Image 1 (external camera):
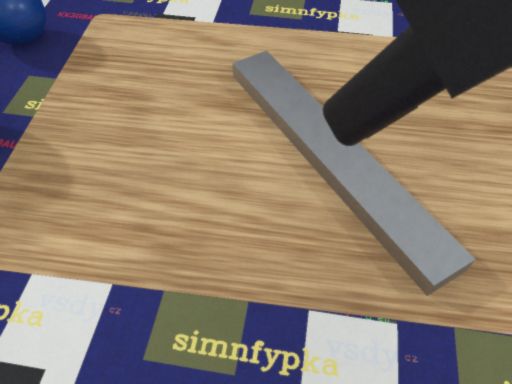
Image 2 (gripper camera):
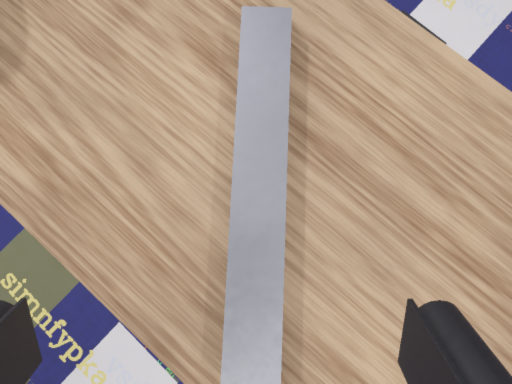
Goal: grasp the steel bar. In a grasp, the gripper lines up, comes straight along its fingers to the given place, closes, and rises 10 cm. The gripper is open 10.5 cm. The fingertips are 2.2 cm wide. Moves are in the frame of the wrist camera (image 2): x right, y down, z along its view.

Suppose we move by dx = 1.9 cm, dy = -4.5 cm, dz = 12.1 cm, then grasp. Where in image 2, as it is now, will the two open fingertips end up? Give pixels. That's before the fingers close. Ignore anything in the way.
(183, 183) and (353, 183)

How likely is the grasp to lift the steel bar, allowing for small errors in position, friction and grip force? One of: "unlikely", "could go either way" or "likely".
could go either way

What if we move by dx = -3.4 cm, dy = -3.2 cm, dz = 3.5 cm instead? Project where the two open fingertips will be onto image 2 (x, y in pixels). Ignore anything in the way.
(1, 212) and (274, 211)

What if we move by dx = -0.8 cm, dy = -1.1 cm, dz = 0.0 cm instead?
(7, 290) and (373, 290)
